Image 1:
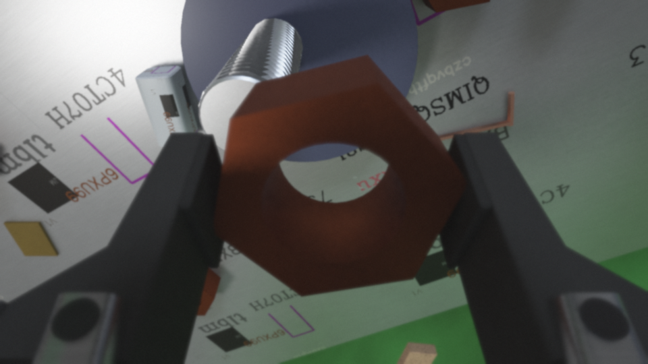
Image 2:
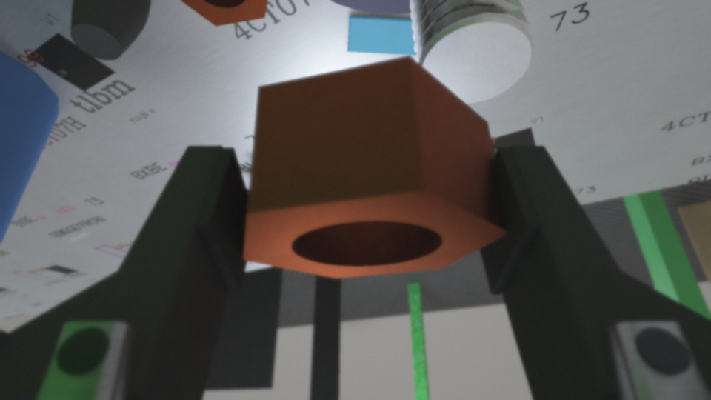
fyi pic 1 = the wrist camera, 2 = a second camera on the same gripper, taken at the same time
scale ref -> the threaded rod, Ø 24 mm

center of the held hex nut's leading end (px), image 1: [333, 156]
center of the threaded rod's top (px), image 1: [242, 120]
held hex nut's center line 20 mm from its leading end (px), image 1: [333, 208]
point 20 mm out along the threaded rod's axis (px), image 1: [225, 159]
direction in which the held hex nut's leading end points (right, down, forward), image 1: [0.03, -0.51, 0.86]
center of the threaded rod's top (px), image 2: [474, 67]
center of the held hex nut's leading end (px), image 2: [362, 141]
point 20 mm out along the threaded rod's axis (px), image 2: [490, 147]
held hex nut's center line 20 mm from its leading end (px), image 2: [366, 245]
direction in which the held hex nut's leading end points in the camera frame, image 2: [-0.03, -0.91, 0.41]
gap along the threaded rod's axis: 18.6 mm
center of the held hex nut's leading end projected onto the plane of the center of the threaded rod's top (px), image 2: [361, 67]
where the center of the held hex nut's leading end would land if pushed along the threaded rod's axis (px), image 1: [332, 120]

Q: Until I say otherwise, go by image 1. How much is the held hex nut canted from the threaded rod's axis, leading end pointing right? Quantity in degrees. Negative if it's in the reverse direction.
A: 3

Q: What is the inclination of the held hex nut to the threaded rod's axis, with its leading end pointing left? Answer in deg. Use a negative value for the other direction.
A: -3

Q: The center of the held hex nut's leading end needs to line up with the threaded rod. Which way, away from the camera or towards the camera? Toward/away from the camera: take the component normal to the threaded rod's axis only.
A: away

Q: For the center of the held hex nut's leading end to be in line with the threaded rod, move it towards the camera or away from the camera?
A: away

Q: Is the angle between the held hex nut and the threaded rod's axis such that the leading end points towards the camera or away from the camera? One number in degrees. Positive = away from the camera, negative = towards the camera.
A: 3

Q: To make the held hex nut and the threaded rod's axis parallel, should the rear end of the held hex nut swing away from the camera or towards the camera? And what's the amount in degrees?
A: away, 3°

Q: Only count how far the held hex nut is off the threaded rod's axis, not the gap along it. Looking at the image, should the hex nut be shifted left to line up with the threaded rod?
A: Yes

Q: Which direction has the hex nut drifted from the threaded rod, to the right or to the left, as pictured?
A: It has drifted to the right.

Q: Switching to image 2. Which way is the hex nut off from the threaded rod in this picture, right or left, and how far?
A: Left, 22.8 mm

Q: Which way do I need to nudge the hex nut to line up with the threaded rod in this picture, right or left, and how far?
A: Right, 22.8 mm

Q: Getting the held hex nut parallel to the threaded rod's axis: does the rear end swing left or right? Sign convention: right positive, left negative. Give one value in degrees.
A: -1

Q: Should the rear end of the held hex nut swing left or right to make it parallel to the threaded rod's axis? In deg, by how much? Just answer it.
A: left, 1°
